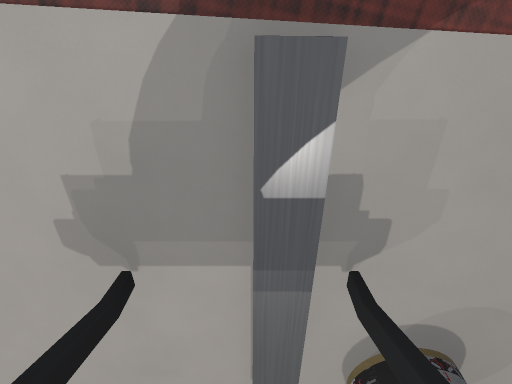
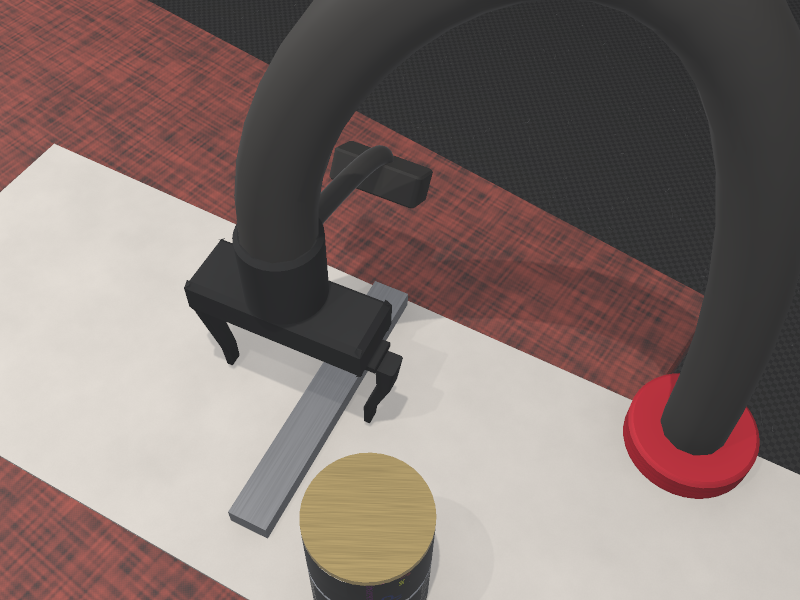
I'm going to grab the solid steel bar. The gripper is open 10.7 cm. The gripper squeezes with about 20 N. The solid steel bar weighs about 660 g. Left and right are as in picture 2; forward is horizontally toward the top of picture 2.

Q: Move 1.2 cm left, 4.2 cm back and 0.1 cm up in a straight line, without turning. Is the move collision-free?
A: Yes.
